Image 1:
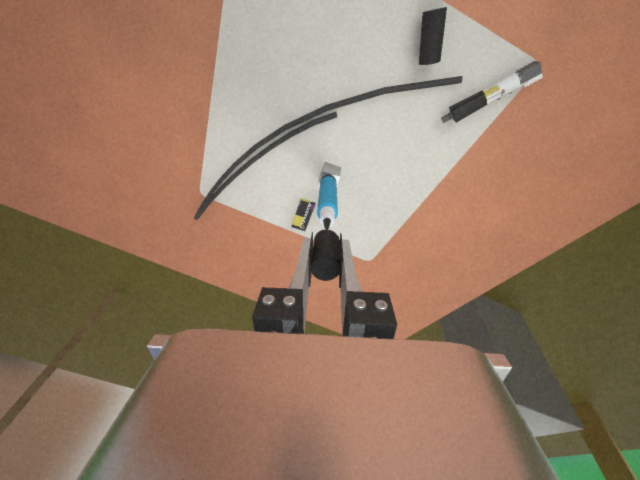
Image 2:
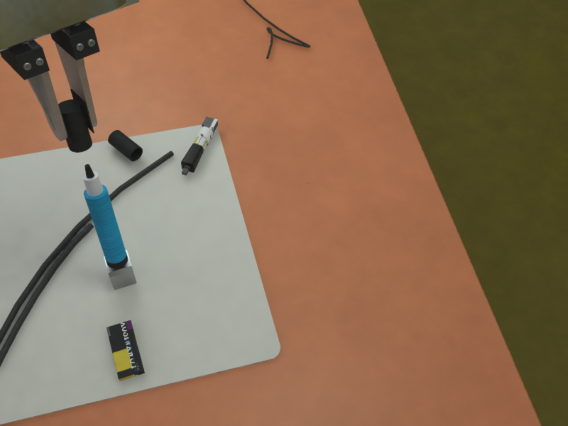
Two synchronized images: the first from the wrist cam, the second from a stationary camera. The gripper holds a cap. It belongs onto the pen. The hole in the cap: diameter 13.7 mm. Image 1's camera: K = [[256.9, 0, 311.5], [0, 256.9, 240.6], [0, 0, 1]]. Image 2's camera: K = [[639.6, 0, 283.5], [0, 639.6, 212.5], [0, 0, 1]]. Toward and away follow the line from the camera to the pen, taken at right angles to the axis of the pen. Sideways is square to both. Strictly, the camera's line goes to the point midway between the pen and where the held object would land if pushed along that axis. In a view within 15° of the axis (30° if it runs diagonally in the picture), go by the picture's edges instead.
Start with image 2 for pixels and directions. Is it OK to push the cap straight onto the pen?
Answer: Yes. It's lined up and straight, so slide it straight on.
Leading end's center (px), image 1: (326, 239)
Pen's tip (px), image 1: (326, 227)
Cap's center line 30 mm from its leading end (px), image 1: (325, 265)
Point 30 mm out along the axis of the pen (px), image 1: (326, 248)
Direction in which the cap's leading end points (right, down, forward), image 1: [0.07, -0.51, 0.86]
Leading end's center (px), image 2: (80, 145)
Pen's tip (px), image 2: (87, 165)
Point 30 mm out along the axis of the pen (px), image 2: (76, 133)
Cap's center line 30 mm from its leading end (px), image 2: (69, 111)
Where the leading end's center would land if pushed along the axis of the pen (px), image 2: (87, 165)
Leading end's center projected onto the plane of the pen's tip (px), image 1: (326, 227)
